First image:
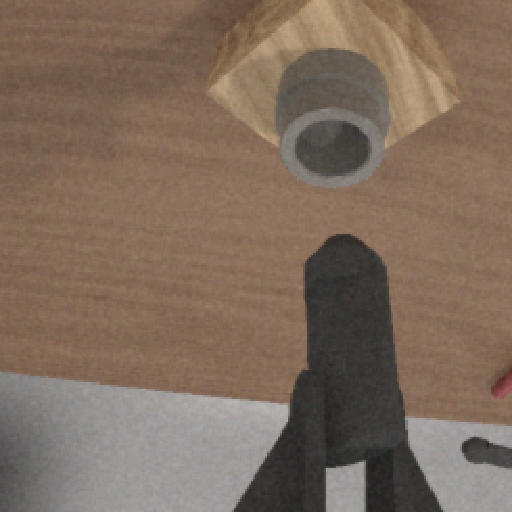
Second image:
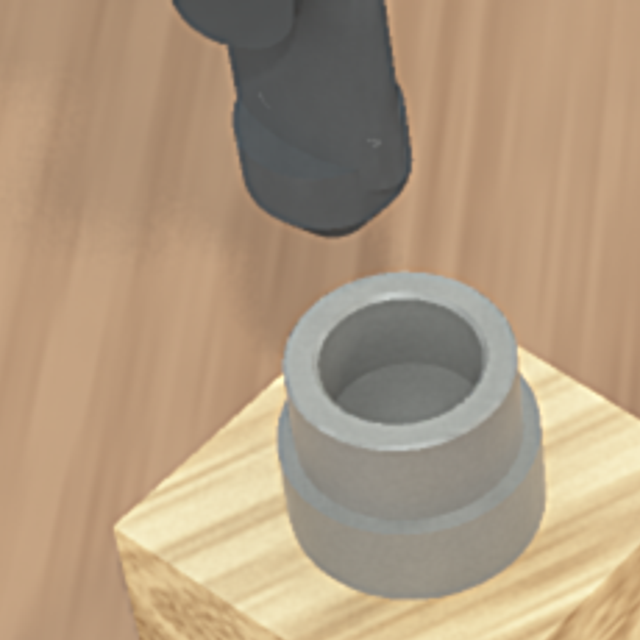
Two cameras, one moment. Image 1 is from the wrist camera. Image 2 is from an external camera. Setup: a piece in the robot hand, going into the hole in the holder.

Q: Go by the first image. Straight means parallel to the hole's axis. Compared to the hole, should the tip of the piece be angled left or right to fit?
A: Right.
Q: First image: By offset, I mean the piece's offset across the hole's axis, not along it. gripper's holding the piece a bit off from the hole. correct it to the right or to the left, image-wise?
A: to the left
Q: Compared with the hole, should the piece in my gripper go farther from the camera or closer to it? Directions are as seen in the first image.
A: It should go closer to the camera.
